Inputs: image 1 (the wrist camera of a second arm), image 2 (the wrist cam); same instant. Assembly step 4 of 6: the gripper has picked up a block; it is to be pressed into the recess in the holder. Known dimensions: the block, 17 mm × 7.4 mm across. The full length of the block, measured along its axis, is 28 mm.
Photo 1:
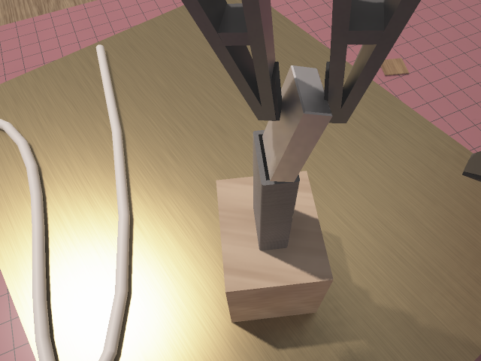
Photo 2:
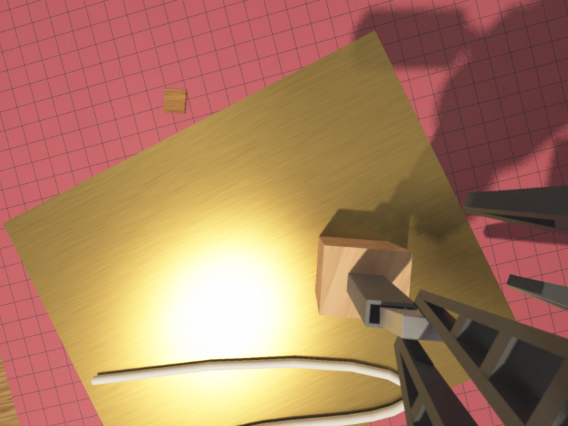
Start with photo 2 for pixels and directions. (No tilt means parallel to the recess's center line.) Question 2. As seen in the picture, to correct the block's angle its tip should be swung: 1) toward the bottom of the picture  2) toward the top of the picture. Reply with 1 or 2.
2

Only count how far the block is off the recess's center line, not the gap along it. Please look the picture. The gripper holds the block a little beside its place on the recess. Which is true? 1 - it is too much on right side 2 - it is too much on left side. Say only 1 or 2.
1

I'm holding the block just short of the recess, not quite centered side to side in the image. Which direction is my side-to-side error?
Rightward.

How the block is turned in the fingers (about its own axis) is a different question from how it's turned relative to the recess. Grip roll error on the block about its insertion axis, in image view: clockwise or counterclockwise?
counterclockwise
